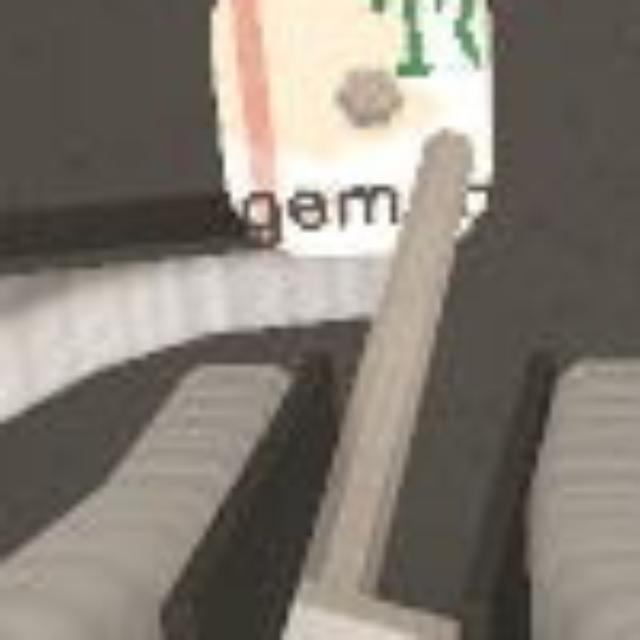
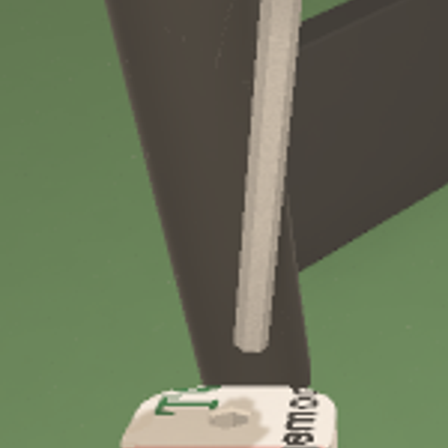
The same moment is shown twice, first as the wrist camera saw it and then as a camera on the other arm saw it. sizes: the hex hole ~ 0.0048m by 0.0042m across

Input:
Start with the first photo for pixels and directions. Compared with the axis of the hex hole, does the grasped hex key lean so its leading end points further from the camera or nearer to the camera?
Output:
nearer
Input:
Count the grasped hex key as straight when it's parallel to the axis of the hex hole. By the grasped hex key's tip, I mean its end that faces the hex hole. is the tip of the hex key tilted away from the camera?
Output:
no
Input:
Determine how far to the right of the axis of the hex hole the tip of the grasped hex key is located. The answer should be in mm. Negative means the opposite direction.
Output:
6.3
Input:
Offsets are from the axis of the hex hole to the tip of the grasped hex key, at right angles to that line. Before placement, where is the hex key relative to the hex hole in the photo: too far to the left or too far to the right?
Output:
It's too far to the right.
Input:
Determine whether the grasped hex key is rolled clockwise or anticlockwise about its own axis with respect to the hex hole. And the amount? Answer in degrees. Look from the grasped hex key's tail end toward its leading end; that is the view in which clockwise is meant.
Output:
Can't tell exactly from this view: probably between 40° clockwise and 11° clockwise. A closer look or another angle would help.
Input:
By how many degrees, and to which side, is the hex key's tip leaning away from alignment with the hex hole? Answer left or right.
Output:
4 degrees, right
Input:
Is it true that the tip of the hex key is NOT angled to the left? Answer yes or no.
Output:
yes
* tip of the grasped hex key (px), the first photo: (450, 149)
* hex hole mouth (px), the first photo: (369, 100)
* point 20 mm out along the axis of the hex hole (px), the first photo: (352, 180)
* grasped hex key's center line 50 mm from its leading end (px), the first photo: (343, 561)
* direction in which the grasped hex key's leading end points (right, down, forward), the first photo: [-0.01, -0.53, 0.85]
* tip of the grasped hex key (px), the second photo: (250, 346)
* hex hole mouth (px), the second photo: (228, 417)
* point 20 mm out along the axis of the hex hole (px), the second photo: (213, 243)
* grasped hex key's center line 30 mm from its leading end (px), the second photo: (274, 77)
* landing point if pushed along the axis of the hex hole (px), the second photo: (254, 395)
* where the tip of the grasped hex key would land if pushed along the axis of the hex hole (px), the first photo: (452, 125)
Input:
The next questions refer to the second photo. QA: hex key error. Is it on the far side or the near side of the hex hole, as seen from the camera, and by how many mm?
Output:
Far side, 5.6 mm
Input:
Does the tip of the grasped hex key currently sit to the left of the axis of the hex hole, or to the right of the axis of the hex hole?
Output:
right
